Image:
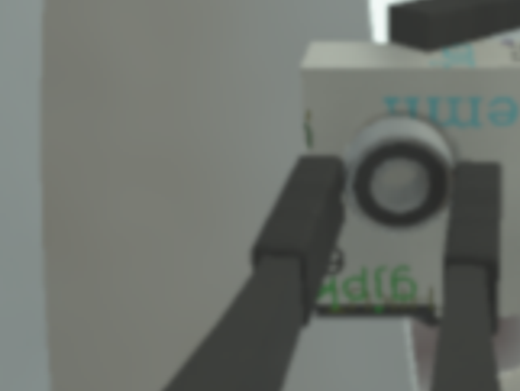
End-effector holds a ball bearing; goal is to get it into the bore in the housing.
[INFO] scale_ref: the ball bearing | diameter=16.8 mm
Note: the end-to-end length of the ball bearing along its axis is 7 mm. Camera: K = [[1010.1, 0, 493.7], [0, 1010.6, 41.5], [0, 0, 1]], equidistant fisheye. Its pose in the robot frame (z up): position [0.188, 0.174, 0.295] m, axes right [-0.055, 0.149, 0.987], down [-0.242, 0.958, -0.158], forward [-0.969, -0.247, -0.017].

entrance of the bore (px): [403, 165]
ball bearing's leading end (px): [397, 167]
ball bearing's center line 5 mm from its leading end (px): [399, 181]
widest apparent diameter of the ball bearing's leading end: 107 px
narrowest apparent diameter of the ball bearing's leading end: 97 px
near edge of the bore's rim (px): [406, 115]
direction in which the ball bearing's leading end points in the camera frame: [-0.14, -0.31, 0.94]
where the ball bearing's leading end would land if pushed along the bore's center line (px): [399, 144]
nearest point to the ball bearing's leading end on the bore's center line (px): [401, 190]
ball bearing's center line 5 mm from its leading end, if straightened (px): [396, 180]
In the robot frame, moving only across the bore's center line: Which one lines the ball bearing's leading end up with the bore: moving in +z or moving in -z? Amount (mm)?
0 mm
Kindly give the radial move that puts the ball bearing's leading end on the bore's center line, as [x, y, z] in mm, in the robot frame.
[-1.9, 3.4, -0.1]
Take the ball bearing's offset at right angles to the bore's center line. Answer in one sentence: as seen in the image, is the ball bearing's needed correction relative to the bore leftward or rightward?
Its needed correction is rightward.
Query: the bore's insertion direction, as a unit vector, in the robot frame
[-0.87, -0.50, -0.04]
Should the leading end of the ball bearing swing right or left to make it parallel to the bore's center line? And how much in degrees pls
right, 5 degrees
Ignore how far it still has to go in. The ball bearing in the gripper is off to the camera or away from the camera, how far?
To the camera, 4 mm.
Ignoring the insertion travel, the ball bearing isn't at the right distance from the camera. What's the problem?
It's too close to the camera.
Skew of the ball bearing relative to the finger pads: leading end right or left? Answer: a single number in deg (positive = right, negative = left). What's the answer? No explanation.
-9
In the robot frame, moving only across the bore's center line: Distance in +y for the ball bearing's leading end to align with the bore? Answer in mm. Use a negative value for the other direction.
3
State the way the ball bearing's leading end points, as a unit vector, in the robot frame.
[-0.83, -0.55, -0.11]
